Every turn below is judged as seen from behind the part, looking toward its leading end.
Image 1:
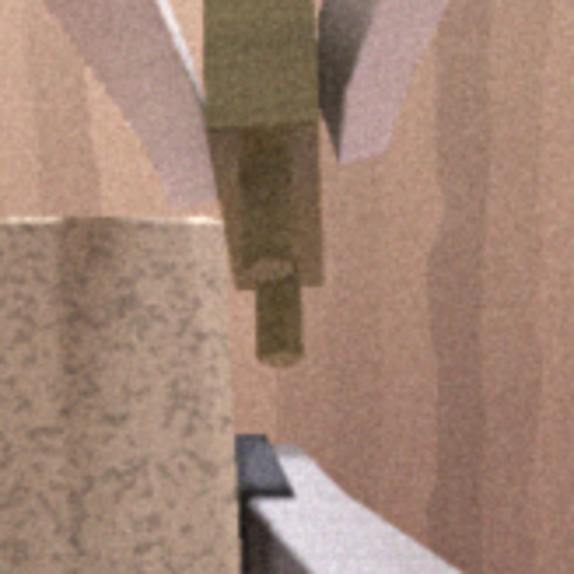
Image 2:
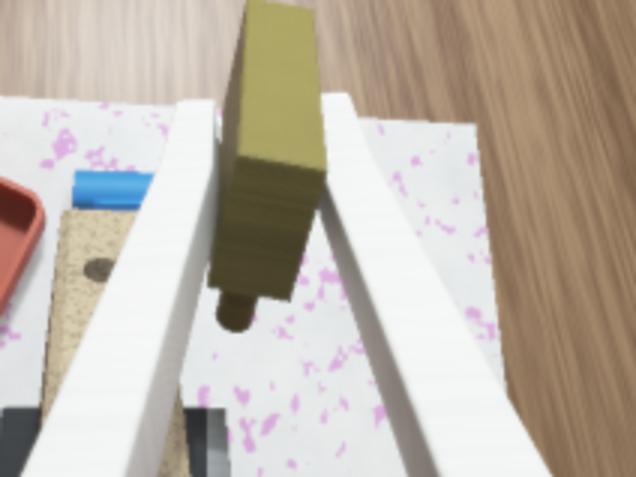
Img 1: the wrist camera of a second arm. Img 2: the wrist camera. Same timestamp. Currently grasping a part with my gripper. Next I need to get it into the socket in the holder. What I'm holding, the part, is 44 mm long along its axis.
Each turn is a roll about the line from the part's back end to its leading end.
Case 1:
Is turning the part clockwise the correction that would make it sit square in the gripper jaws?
no
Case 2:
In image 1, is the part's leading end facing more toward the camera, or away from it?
toward
